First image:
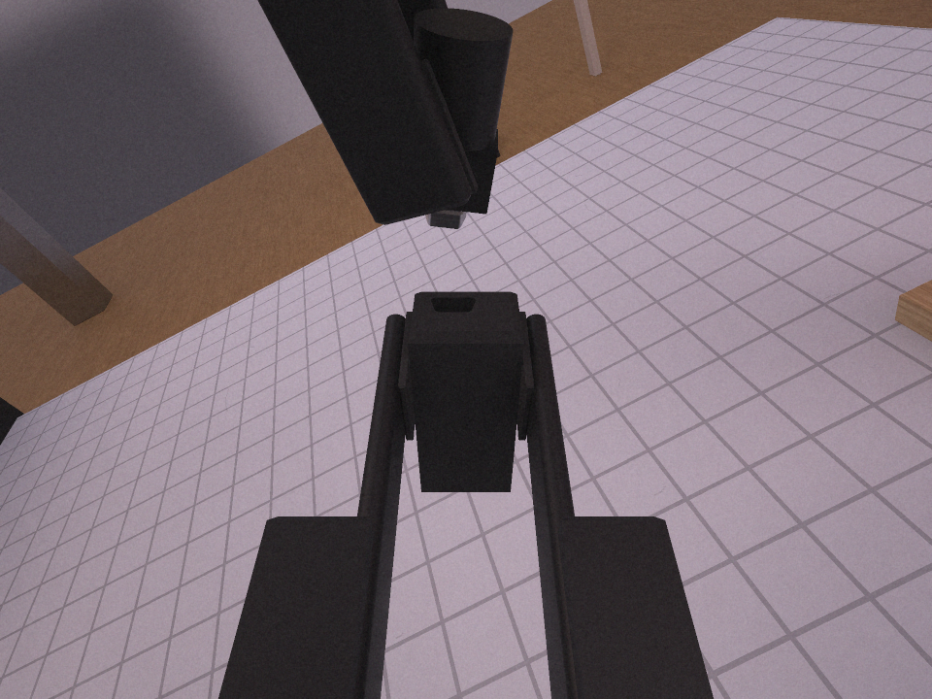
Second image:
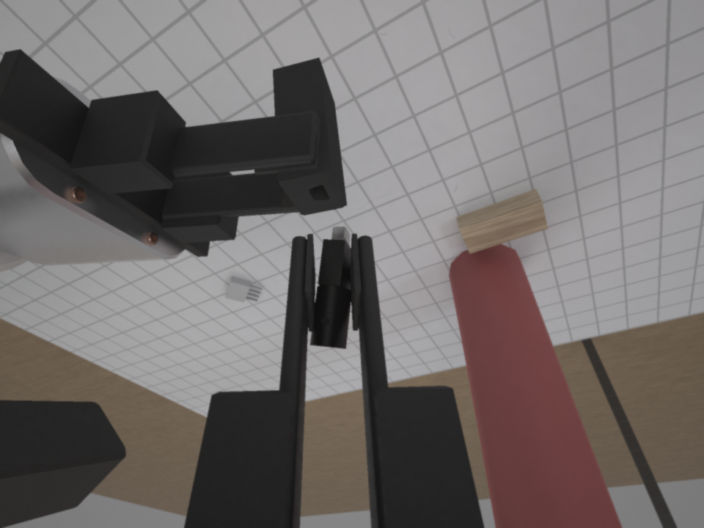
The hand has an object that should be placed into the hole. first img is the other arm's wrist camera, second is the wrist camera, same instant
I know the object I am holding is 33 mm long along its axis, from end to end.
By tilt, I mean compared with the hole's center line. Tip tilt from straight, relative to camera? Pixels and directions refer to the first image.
14° away from the camera.
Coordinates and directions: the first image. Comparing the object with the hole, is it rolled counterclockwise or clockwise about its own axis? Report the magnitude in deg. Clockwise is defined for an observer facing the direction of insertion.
Clockwise, 2°
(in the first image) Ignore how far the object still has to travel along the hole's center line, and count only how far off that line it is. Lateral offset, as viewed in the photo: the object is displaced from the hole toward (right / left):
Left
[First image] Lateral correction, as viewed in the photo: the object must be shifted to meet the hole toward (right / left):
Right
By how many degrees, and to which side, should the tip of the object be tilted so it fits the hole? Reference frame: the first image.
6° to the right
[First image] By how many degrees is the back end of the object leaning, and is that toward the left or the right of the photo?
6°, toward the right.
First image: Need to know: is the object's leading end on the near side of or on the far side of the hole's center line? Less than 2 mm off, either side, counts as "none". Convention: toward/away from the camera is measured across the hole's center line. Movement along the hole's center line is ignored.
Far side
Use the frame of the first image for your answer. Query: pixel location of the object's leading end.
[444, 220]
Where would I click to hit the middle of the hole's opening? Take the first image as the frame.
[453, 304]
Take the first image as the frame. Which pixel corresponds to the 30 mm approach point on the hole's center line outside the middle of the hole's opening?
[450, 146]
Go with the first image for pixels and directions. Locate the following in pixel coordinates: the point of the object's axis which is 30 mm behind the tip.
[461, 48]
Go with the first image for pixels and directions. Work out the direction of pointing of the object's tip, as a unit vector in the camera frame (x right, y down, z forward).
[-0.11, 0.60, 0.79]
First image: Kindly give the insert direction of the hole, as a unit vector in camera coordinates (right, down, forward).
[0.00, 0.78, 0.63]
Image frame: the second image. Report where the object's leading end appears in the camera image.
[341, 230]
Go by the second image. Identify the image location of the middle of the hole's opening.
[318, 193]
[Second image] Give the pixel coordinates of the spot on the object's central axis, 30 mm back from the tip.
[329, 335]
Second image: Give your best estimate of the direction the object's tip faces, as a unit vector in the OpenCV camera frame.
[0.10, -0.97, 0.21]
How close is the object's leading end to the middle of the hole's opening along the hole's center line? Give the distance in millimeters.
14.6 mm
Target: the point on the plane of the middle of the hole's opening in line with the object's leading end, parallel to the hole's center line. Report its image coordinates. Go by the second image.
[336, 187]
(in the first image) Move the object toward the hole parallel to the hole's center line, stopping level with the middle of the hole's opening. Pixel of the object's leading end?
[446, 287]
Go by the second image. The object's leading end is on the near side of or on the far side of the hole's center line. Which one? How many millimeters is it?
Near side, 2.7 mm
